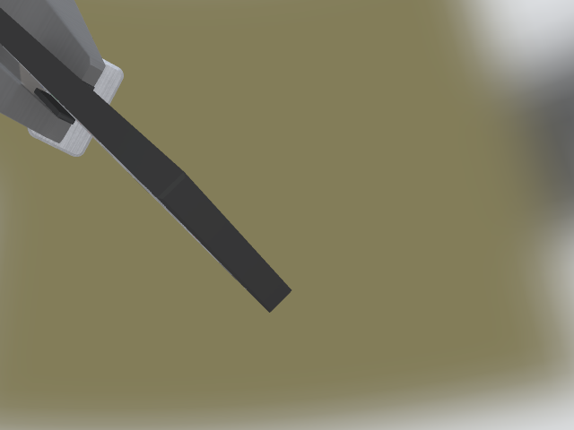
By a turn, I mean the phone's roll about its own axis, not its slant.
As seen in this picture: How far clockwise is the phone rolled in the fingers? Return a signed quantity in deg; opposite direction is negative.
+17.5

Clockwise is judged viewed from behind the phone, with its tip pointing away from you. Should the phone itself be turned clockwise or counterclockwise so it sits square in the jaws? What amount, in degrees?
17.5 degrees clockwise

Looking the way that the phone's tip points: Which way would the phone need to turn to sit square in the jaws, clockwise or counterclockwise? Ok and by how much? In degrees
17.5 degrees clockwise
